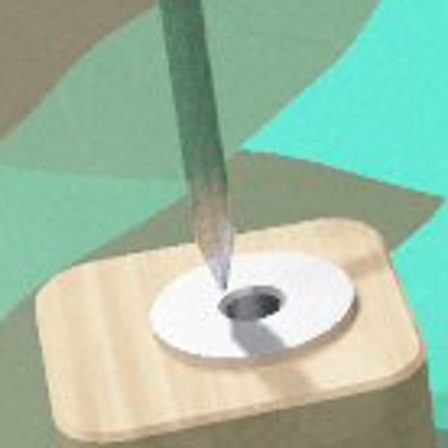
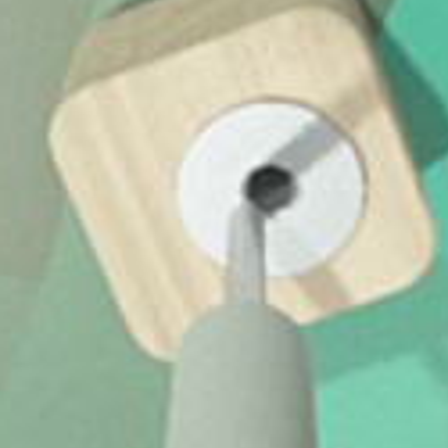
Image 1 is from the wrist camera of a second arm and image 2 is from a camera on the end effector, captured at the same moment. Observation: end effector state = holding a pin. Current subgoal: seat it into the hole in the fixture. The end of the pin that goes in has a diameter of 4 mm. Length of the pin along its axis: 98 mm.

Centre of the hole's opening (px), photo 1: (252, 302)
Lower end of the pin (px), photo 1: (223, 290)
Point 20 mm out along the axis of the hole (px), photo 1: (227, 125)
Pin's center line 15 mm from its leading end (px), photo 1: (203, 156)
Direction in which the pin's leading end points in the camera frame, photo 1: [0.06, 0.91, 0.41]
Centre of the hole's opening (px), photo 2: (270, 191)
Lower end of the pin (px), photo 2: (246, 202)
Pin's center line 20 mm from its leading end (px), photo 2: (245, 276)
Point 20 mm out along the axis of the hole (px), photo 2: (274, 268)
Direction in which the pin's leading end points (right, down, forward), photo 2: [0.01, -0.22, 0.97]
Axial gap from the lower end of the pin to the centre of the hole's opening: 0.002 m
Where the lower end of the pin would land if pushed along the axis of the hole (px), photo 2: (246, 196)
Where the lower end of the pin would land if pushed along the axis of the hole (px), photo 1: (225, 305)
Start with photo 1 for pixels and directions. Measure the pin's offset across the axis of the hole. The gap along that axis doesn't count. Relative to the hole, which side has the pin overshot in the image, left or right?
Left
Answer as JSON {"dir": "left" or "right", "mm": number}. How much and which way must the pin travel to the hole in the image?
{"dir": "right", "mm": 3}
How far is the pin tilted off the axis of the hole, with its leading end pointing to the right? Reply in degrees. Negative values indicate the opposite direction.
0
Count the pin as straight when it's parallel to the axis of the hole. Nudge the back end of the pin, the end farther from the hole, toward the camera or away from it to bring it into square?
Toward the camera
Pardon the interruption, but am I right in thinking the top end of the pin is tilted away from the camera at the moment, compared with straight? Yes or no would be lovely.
Yes
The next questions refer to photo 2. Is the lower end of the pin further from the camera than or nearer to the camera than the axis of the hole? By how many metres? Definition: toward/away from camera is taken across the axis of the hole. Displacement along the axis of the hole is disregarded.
0.000 m
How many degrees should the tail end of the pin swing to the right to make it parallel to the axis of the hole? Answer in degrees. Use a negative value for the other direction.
0
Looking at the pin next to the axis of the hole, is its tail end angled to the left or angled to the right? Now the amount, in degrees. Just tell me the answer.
0°
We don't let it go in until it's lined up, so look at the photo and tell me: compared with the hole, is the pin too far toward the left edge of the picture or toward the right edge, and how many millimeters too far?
Toward the left edge, 3 mm
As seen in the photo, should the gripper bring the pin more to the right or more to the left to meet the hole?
It should bring it more to the right.
